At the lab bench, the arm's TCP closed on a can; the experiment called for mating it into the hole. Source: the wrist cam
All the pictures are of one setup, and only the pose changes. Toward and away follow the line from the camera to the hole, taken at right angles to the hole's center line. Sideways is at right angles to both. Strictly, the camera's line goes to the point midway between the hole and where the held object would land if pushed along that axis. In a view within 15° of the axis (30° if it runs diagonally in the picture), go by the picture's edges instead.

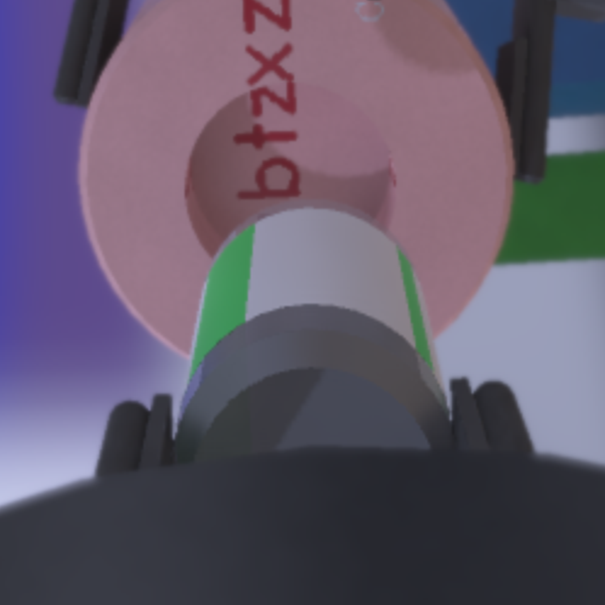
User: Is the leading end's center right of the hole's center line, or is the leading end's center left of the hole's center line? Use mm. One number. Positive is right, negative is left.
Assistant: 2.2
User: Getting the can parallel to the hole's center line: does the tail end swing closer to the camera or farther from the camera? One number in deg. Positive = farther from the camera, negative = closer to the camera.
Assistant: 1
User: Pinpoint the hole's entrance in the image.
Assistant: (290,188)

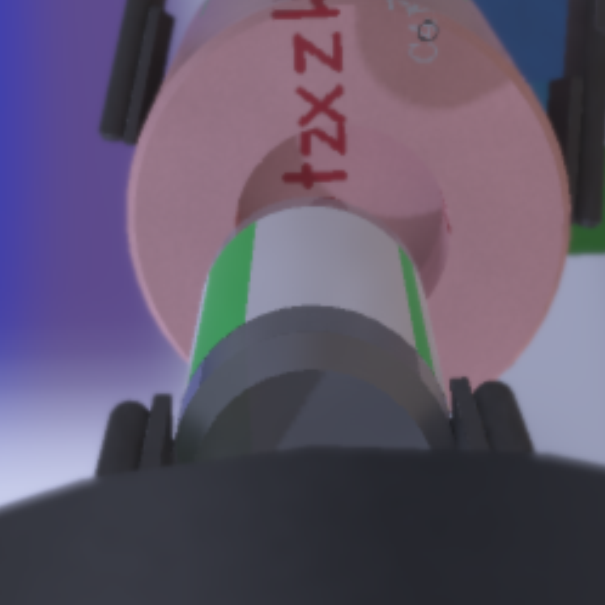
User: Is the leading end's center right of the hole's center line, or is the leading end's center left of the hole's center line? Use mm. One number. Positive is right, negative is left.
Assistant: -3.7
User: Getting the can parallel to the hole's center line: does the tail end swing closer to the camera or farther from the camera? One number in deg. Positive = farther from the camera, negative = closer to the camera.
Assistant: 0
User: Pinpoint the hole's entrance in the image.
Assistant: (342,232)

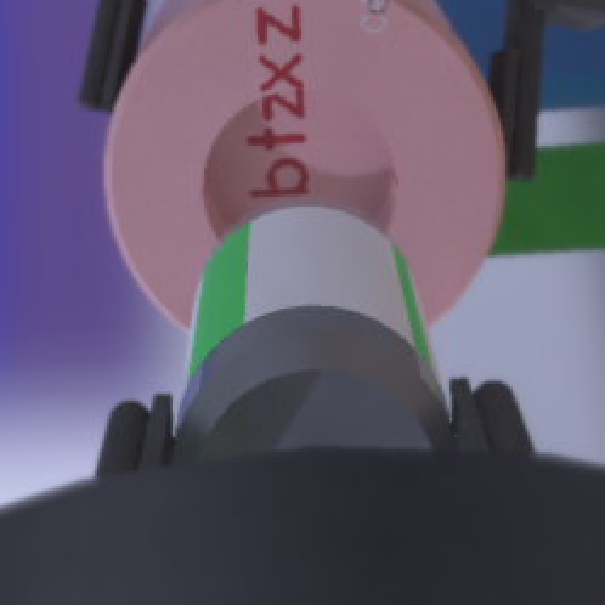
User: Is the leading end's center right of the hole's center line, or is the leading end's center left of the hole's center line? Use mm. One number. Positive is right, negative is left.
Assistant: 0.0
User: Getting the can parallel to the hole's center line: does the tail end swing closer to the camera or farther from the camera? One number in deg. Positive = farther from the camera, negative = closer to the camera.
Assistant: 0
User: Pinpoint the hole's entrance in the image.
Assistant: (300,187)

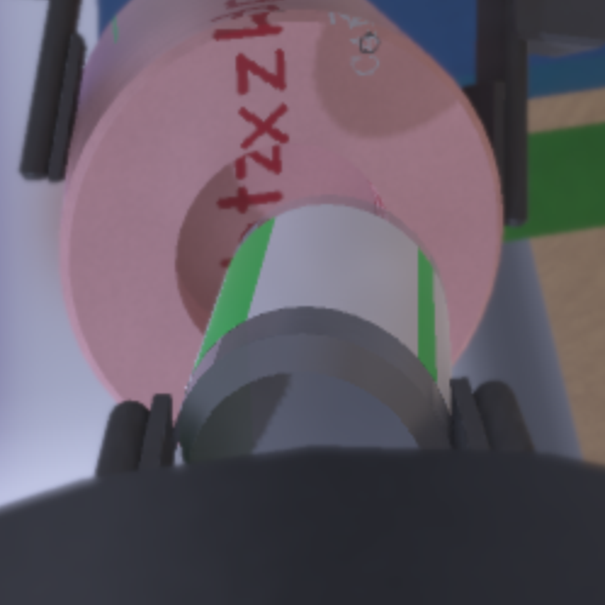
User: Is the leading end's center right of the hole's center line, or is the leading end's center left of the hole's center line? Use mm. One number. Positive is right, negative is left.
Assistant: 3.7
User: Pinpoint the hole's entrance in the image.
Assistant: (285,254)

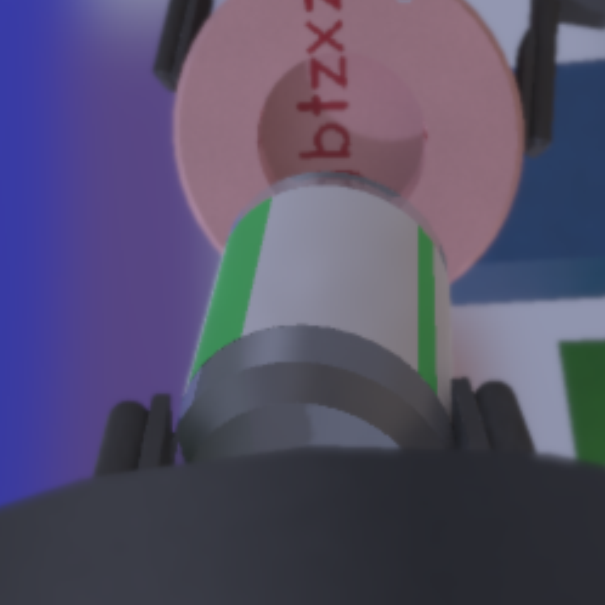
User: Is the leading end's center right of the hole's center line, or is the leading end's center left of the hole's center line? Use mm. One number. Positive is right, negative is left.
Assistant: 0.2
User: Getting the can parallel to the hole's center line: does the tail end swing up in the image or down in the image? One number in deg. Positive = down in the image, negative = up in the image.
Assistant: -21
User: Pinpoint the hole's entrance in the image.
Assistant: (341,139)
